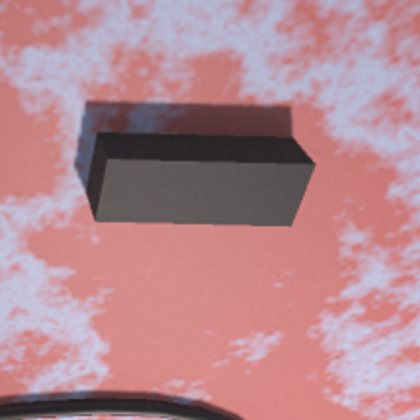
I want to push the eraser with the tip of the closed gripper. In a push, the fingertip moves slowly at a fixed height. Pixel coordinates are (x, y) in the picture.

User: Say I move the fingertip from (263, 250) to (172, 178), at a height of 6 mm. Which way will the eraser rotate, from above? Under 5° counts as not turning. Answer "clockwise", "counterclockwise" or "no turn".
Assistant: no turn
